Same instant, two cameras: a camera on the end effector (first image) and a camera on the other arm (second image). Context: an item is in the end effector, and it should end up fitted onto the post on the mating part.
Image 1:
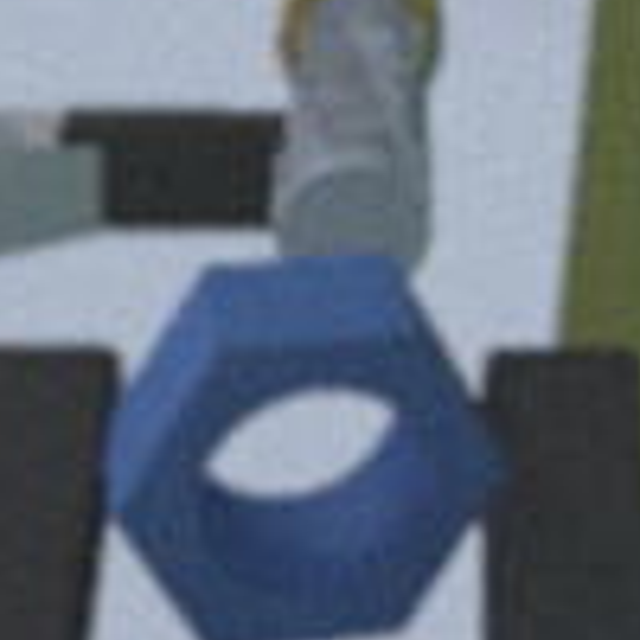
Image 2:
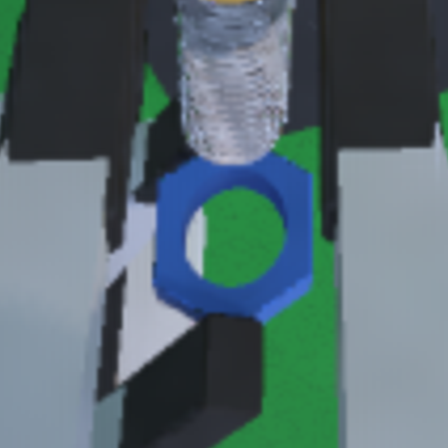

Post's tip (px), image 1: (352, 233)
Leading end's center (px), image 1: (292, 399)
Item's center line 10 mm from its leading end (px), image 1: (314, 495)
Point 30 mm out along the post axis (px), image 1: (342, 477)
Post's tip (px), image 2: (234, 114)
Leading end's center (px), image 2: (234, 226)
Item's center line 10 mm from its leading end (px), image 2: (235, 243)
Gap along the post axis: 22 mm
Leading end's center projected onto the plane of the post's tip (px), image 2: (234, 143)
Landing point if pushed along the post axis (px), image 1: (307, 231)

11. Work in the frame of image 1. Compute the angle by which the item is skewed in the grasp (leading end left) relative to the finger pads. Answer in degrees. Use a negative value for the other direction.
10

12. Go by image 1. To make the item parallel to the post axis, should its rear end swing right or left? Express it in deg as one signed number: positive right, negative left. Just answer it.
-10

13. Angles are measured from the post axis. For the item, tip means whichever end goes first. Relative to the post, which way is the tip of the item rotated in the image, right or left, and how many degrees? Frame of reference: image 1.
Left, 10 degrees

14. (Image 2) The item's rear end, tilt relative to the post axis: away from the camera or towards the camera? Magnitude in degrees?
10° away

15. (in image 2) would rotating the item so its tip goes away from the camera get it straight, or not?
yes
